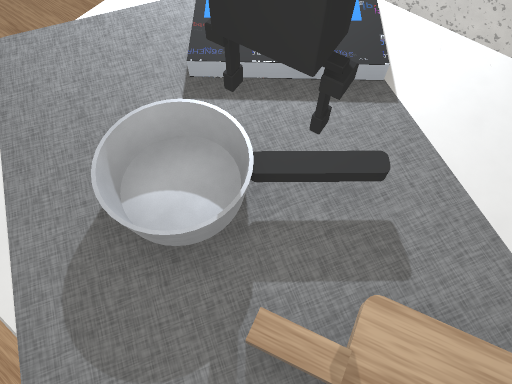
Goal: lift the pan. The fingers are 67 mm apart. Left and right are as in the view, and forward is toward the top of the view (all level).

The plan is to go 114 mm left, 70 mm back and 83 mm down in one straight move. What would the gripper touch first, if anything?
The pan
